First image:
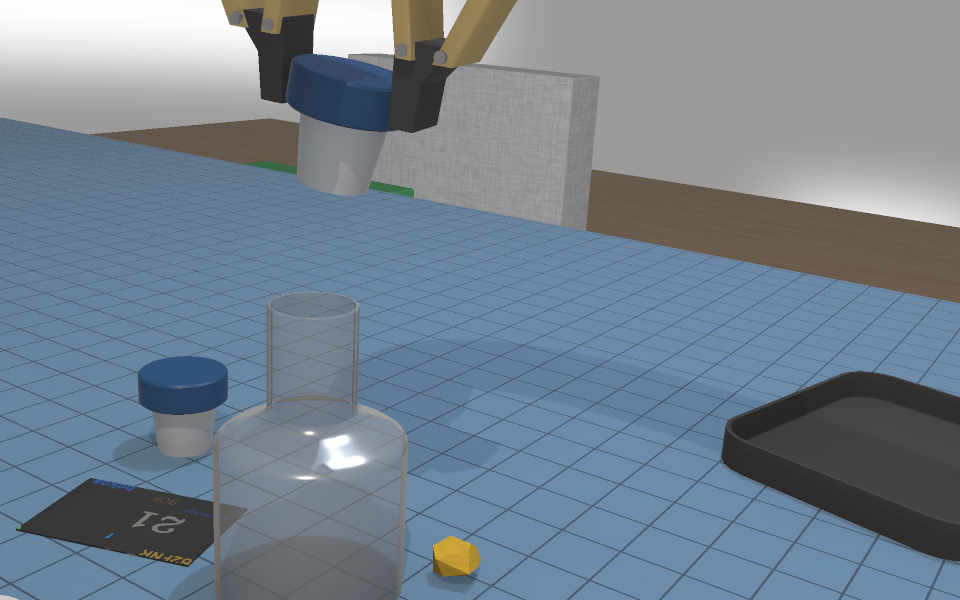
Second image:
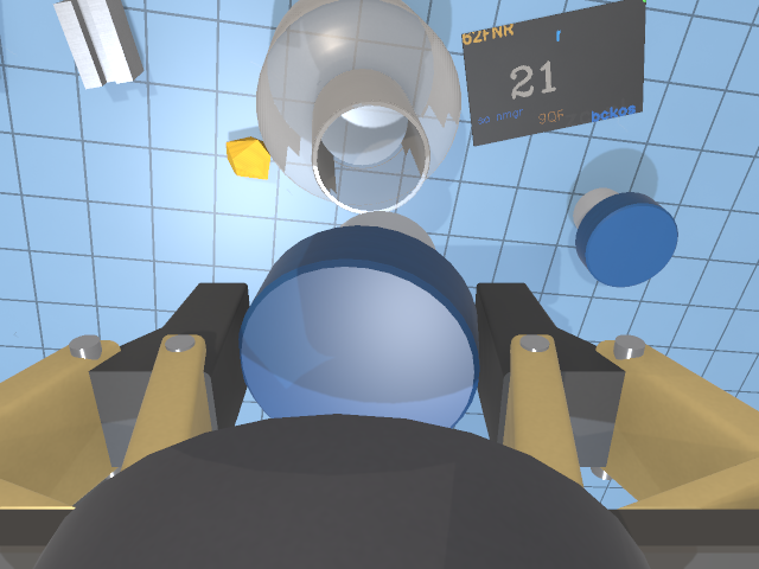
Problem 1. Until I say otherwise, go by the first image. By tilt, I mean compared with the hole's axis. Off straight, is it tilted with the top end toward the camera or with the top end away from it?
Top toward
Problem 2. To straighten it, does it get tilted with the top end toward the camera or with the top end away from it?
Top away
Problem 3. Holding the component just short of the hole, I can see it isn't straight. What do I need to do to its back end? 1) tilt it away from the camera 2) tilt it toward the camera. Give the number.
1
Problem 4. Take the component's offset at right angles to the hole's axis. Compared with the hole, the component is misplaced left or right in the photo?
Right
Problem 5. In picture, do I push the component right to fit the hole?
No
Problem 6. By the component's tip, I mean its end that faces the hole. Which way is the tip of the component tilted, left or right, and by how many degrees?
Left, 9 degrees
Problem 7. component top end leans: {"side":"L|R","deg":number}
{"side":"R","deg":9}
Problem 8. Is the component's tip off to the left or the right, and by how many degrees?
The left, 9°
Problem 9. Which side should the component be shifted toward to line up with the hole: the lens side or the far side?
the lens side
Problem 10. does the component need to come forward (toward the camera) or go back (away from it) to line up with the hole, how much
forward, 8 mm
